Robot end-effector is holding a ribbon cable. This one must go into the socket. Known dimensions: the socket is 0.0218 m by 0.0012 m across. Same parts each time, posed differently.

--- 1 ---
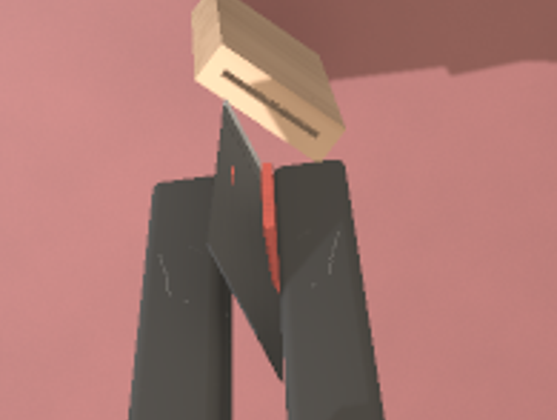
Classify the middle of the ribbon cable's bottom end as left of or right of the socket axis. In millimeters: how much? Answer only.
left, 4.9 mm

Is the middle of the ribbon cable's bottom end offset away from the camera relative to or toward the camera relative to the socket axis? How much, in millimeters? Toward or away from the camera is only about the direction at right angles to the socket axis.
away, 4.9 mm
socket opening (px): (271, 104)
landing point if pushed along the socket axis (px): (249, 134)
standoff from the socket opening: 6.6 mm

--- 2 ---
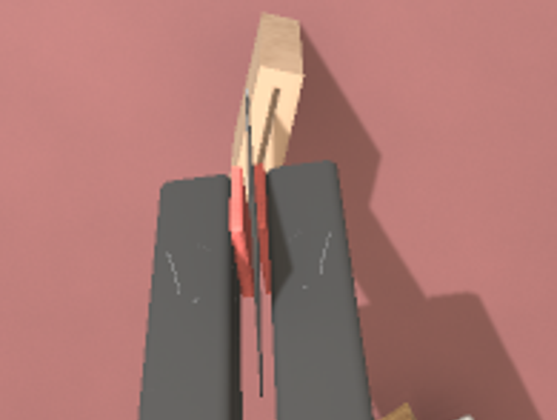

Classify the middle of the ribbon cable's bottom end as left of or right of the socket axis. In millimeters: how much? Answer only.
left, 3.2 mm

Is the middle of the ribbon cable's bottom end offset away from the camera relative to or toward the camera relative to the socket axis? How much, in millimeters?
toward, 3.7 mm
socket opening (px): (265, 143)
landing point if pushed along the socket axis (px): (249, 124)
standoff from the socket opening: 10.5 mm

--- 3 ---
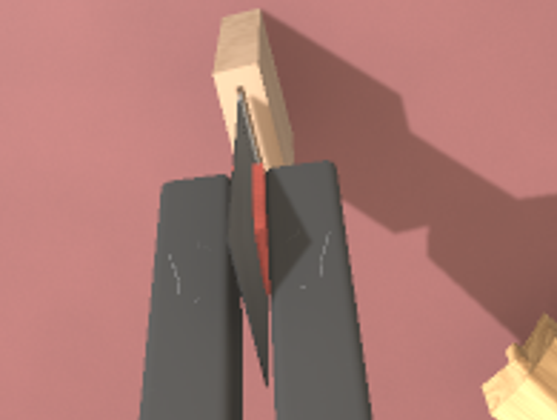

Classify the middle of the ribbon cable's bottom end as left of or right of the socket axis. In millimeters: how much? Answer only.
left, 0.1 mm

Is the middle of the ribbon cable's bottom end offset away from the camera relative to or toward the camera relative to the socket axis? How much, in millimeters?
0.0 mm
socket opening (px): (254, 143)
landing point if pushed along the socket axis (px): (254, 143)
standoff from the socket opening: 2.6 mm

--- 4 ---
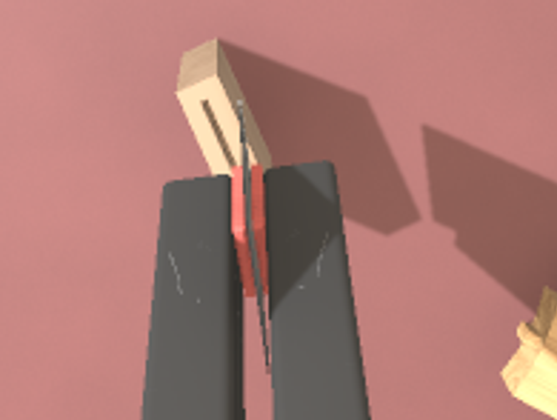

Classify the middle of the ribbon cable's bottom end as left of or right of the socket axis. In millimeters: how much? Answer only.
right, 3.4 mm

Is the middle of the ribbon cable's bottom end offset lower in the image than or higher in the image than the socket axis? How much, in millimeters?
higher, 1.8 mm
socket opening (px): (228, 153)
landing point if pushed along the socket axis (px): (246, 143)
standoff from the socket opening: 9.1 mm

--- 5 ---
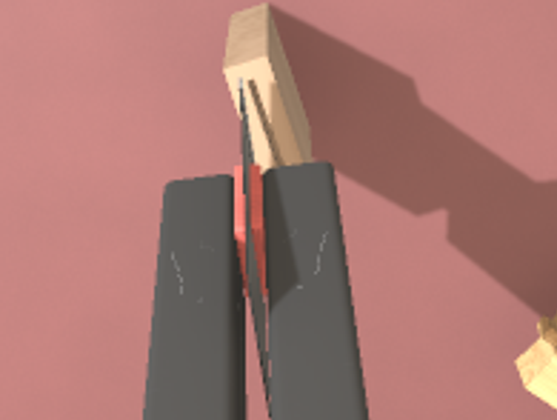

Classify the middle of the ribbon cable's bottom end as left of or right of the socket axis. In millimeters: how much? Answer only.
left, 3.9 mm

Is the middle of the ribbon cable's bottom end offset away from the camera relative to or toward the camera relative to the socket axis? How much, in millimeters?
toward, 2.7 mm
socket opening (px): (269, 135)
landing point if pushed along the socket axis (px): (249, 120)
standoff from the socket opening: 5.2 mm

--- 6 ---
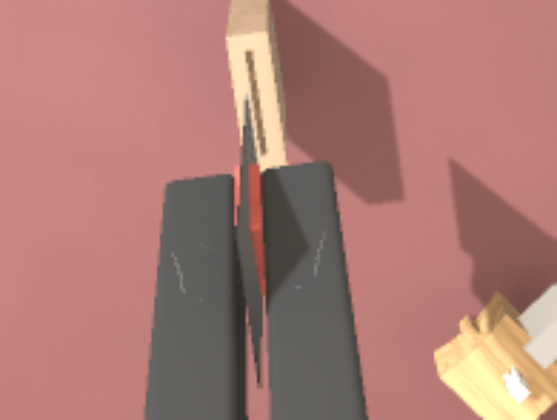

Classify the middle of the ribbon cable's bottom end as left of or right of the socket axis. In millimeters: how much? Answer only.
0.0 mm

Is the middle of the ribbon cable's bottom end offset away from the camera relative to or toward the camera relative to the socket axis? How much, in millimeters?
0.0 mm
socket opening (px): (256, 103)
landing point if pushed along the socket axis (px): (256, 103)
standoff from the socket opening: 24.7 mm

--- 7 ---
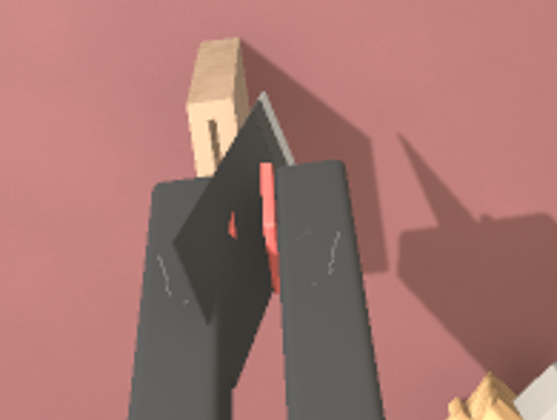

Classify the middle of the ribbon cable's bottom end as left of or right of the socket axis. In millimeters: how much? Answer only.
right, 11.6 mm

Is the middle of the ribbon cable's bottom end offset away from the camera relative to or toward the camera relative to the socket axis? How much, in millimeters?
toward, 7.1 mm
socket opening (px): (221, 178)
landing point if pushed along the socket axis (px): (286, 143)
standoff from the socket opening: 0.7 mm

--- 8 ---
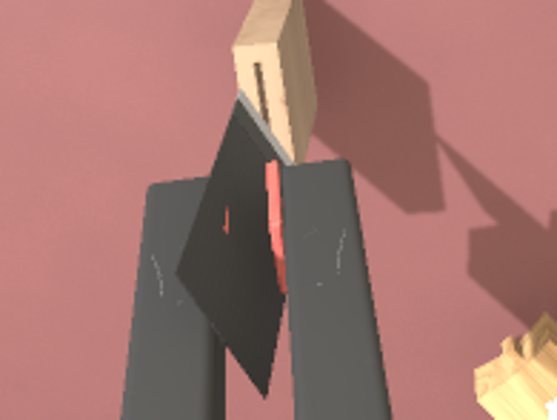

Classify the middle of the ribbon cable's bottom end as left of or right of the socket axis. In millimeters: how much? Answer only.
right, 2.4 mm

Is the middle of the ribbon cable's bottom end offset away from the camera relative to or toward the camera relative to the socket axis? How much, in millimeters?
toward, 1.2 mm
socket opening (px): (265, 118)
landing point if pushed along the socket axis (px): (279, 116)
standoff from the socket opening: 8.7 mm
